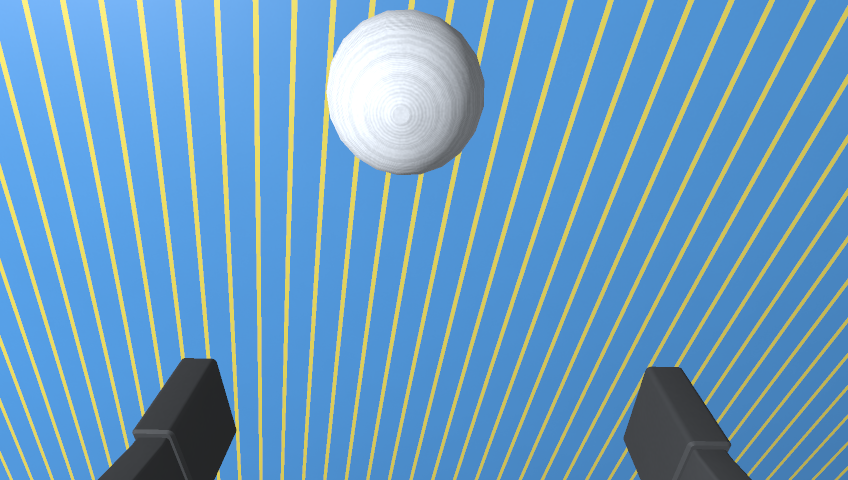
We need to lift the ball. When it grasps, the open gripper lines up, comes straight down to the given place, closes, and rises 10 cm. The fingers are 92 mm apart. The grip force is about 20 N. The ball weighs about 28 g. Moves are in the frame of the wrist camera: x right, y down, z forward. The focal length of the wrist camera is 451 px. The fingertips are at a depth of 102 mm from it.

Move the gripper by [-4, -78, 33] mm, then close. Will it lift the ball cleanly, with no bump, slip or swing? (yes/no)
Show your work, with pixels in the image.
Open fingertips: [263, 100] and [569, 103]
Their height above the table: 18 mm
Way in: clear.
The fingers overlap it by 27 mm from their tips.
Width at the pads: 44 mm
Once gripped, the pads press on it head-on.
Weight: about 28 g
Center of mass: [406, 96], 3 mm horizontally from the middle of where it's gripped
The pads can hold that.
Answer: yes
